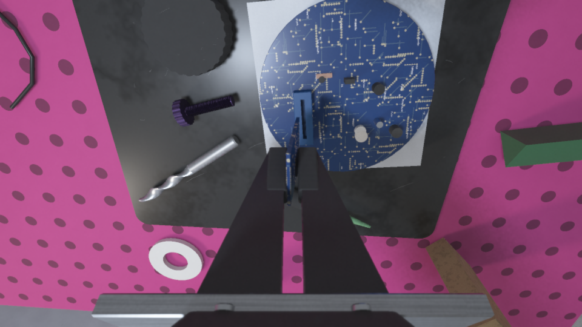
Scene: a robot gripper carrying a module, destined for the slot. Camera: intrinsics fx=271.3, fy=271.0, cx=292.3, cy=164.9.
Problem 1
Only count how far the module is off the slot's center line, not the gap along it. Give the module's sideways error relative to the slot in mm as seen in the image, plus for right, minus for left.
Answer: -2.4 mm
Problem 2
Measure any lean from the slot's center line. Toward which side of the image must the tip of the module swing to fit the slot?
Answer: Left
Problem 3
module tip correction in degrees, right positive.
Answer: -3
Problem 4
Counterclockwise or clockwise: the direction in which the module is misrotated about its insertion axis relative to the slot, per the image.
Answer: clockwise
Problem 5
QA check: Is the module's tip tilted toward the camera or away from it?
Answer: The tip is tilted 4° toward the camera.
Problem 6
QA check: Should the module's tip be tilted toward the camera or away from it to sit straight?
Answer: The tip should be tilted 4° away from the camera.
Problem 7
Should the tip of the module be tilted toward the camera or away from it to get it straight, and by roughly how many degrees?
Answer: Away from the camera, 4°
